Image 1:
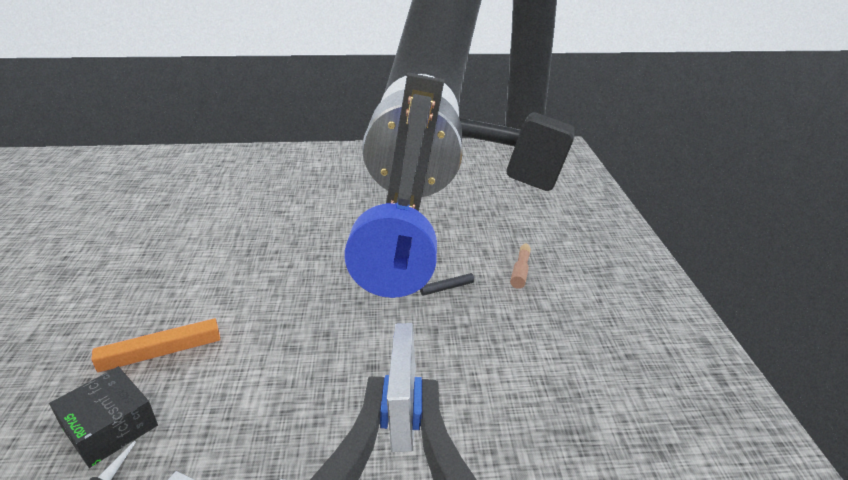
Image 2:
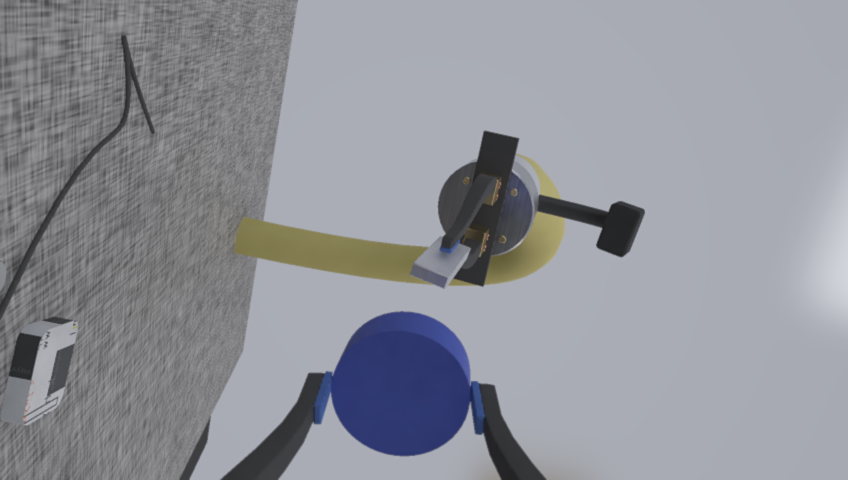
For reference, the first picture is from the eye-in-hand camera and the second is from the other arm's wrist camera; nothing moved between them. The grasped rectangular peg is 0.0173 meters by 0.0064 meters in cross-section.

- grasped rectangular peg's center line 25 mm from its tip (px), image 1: (403, 379)

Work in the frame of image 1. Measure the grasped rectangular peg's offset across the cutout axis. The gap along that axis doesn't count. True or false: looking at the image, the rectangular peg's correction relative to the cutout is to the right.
False
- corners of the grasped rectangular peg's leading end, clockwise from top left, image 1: (396, 324), (411, 323), (414, 365), (399, 365)
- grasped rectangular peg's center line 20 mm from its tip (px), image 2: (439, 263)
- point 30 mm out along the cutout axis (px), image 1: (397, 285)

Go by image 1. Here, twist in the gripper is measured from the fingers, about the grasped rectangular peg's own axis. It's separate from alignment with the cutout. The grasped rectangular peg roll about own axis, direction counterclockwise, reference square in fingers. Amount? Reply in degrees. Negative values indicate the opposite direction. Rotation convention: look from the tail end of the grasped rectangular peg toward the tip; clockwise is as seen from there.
+7
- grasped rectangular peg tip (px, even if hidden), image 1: (405, 344)
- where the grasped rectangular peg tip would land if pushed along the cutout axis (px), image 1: (414, 259)
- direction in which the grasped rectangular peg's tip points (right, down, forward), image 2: [-0.26, 0.24, -0.94]
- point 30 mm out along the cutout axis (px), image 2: (426, 322)
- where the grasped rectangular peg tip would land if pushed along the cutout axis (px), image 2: (414, 340)

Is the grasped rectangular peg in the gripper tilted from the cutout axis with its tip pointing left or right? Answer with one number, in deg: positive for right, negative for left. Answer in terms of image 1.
-1
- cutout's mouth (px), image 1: (402, 252)
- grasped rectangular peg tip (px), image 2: (429, 276)

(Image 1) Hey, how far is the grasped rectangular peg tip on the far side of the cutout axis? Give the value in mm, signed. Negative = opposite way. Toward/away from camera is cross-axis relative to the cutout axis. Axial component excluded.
+3

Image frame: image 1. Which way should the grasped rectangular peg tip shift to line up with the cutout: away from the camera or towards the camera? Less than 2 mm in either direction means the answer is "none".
towards

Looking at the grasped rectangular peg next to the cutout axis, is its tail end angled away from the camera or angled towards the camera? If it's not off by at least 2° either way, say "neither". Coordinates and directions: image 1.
towards

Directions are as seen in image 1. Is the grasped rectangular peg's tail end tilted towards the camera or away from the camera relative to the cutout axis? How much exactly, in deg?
11° towards

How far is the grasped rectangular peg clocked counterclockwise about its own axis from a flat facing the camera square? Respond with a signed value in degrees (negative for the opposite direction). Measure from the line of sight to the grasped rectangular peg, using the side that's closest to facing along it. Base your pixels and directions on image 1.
+7

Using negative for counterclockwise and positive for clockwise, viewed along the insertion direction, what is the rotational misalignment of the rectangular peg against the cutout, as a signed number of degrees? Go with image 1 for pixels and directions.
-14°

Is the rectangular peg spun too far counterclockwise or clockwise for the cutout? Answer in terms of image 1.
Counterclockwise
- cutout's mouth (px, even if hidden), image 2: (419, 358)
